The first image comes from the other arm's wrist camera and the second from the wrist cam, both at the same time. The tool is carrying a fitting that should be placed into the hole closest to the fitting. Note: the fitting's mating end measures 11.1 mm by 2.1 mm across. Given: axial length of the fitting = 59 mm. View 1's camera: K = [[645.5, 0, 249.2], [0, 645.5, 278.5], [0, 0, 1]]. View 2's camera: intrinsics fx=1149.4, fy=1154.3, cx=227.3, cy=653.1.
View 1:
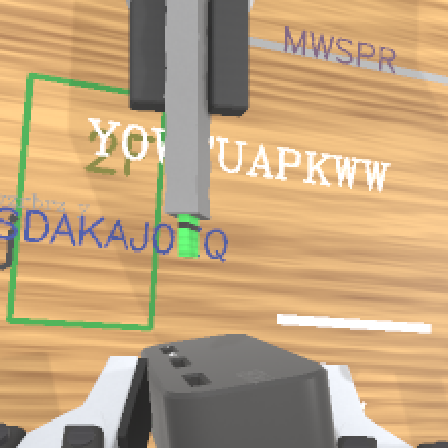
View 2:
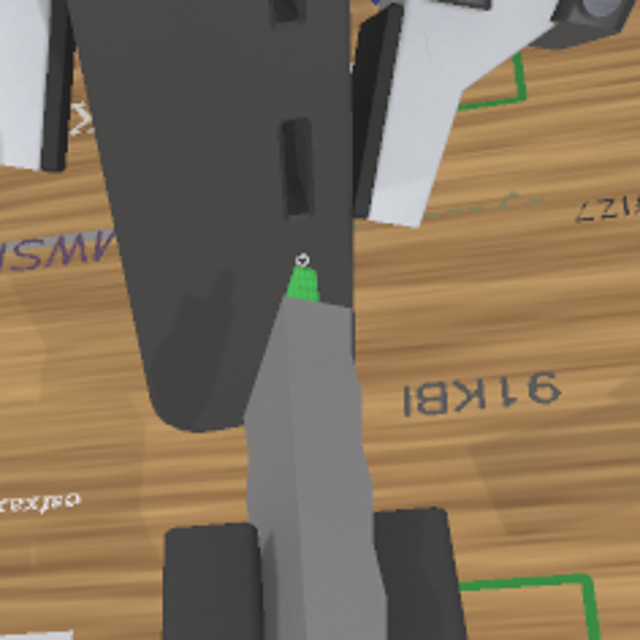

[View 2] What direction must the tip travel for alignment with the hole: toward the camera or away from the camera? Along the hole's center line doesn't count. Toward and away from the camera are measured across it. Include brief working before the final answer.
View 2: tip at [290, 310], hole at [297, 172]
View 1: tip at [188, 256], hole at [180, 362]
Let g be the gap along the axis, d the offset away from view 2's camera, and s the offset to the right in view 2
s ≈ -4.8 mm
In view 2 it looks 12.0 mm out along the axis: 0.55 g + 0.83 d + 0.03 s = 12.0
In view 1 it looks 20.9 mm out along the axis: 0.99 g + 0.14 d - 0.04 s = 20.9
Solving: g = 20.8 mm, d = 0.9 mm
=> Toward
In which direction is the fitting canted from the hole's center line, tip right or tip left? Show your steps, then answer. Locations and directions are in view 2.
Tip at [290, 310]
30 mm back along its center line: [307, 536]
If it were straight, that would be at [352, 530]
The difference has a component of 45.0 px left
At about 11.61 px/mm, that's 45.0 / 11.61 = 3.9 mm
Its back end leans asin(3.9 / 30) = 7° that way, so its tip points right
=> Right
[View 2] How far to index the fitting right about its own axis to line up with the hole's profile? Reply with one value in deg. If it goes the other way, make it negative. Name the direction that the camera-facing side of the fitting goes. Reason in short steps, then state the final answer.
Across its tip, its midline runs from [281, 309] to [300, 312]
Matched to the hole, that would run from [280, 311] to [300, 309]
So it's rolled about 19° right
=> -19
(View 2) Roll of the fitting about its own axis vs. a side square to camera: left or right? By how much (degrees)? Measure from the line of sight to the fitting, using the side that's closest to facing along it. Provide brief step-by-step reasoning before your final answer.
Across its tip, its midline runs from [281, 309] to [300, 312]
Square to the camera, that would run from [280, 311] to [300, 309]
So it's rolled about 19° right
=> Right, 19 deg
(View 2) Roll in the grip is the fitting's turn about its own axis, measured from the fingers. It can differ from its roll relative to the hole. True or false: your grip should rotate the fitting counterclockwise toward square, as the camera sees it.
True
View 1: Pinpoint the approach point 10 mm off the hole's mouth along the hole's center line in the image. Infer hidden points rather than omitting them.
[173, 313]
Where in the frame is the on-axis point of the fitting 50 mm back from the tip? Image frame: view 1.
[189, 12]
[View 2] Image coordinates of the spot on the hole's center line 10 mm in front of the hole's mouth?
[314, 225]
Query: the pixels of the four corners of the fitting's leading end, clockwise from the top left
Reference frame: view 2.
[295, 265], [315, 269], [286, 352], [268, 349]
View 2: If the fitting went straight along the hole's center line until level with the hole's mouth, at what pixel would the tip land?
[257, 192]
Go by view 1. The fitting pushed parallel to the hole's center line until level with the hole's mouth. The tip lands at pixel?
[201, 357]
